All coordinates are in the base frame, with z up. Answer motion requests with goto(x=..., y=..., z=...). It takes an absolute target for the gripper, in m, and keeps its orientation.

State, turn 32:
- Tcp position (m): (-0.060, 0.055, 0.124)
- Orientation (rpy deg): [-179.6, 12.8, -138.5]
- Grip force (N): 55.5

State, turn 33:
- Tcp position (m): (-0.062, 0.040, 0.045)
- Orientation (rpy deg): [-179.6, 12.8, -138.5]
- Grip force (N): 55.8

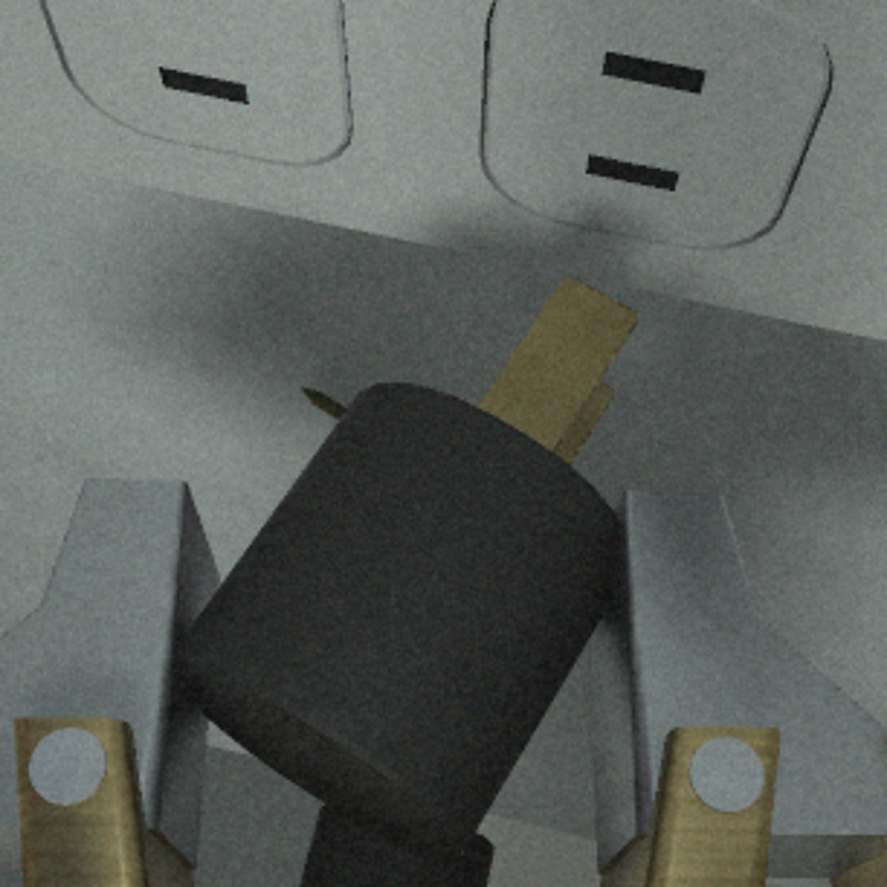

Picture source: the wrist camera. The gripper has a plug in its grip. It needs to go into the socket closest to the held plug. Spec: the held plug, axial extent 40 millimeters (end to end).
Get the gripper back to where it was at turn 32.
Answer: goto(x=-0.060, y=0.055, z=0.124)
